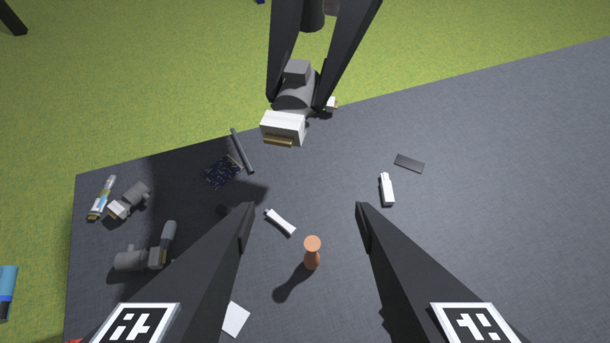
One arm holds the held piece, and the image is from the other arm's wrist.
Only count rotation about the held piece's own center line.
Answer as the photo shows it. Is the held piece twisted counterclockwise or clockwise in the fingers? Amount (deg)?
5° counterclockwise
